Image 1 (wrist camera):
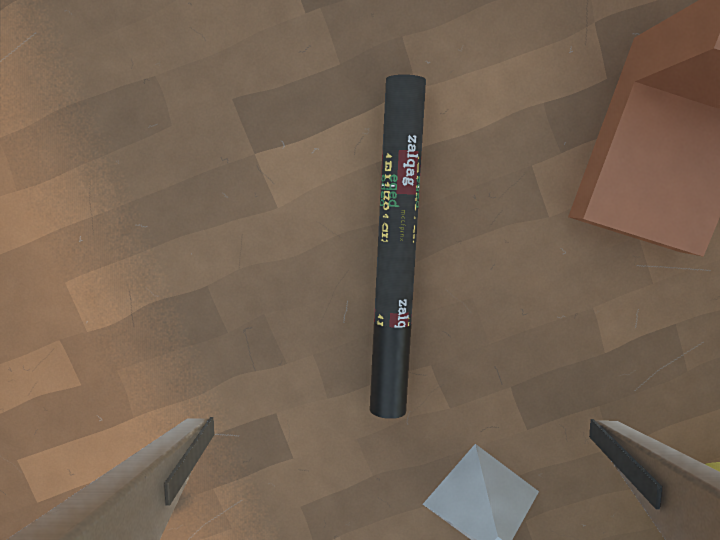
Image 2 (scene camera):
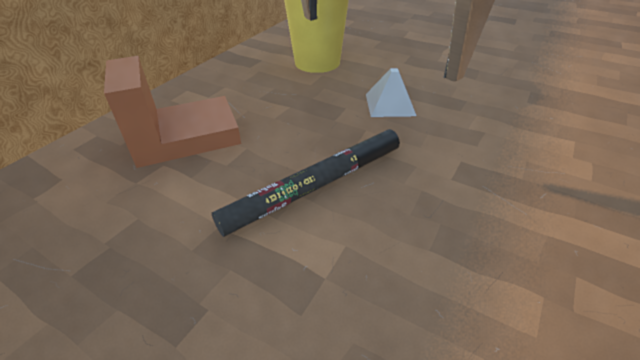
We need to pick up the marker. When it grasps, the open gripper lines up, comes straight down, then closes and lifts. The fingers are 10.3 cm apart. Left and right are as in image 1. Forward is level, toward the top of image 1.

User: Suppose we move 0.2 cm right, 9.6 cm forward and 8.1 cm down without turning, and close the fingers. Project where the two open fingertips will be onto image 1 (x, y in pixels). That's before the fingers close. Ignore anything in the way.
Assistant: [267, 111] and [521, 111]

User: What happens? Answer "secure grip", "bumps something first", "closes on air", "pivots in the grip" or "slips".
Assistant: secure grip

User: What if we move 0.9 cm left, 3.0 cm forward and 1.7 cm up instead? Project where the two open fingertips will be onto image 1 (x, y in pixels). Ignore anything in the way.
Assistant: [149, 336] and [592, 338]

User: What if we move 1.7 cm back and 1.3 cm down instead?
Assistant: [229, 459] and [567, 461]
